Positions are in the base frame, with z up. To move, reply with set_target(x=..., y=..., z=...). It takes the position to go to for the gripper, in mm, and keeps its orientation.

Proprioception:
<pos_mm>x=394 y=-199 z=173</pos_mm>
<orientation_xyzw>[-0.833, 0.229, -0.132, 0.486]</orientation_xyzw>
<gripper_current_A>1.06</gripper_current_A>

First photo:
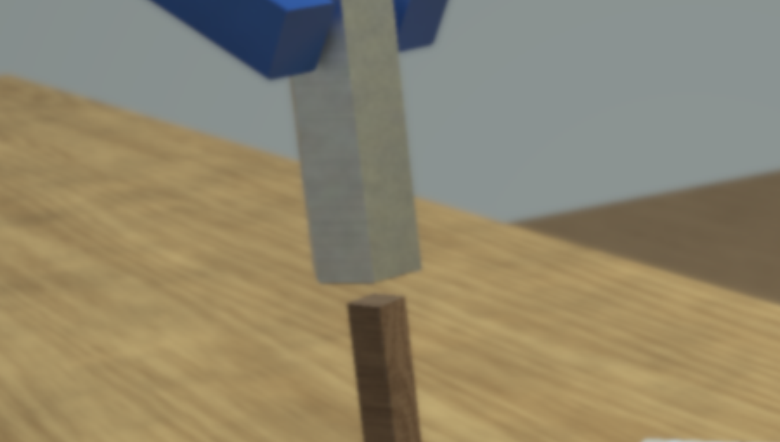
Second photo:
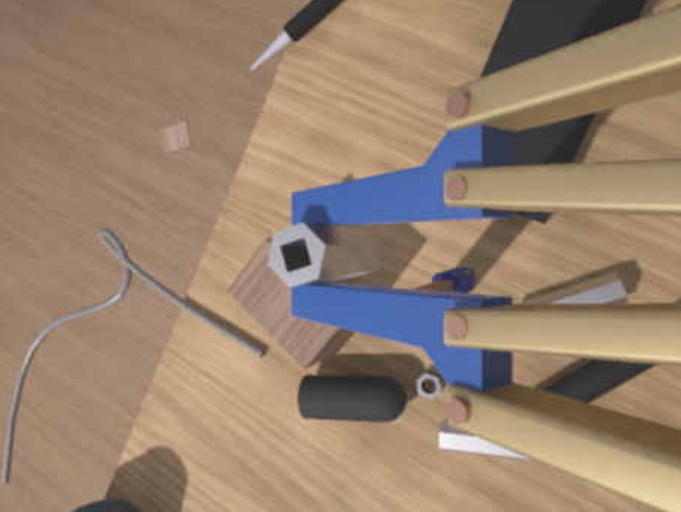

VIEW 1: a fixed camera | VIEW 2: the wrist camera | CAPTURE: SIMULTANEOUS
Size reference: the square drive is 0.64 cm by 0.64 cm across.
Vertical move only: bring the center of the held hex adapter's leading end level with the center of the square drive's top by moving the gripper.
set_target(x=394, y=-199, z=164)
